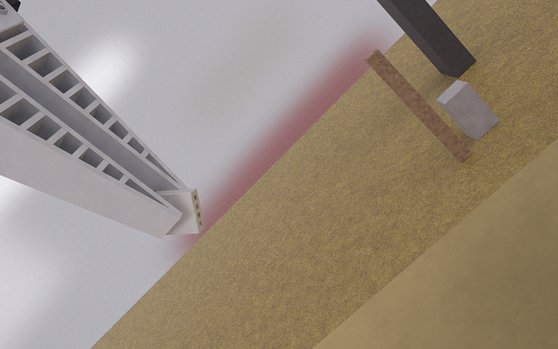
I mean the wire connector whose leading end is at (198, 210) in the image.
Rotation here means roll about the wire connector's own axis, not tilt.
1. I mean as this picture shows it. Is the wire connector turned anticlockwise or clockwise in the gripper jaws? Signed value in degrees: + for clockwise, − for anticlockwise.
18
